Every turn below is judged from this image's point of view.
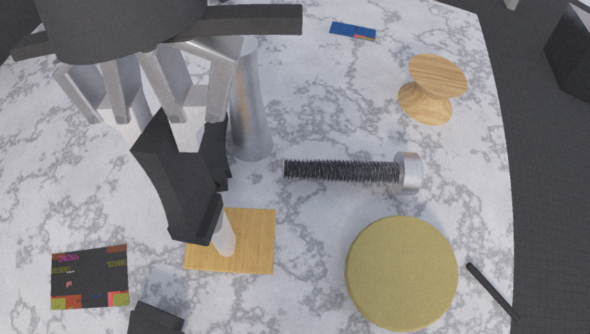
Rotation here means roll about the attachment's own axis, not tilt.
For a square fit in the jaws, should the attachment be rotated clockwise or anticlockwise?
Anticlockwise

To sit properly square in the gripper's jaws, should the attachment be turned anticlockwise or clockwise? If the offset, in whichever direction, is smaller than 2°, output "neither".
Anticlockwise
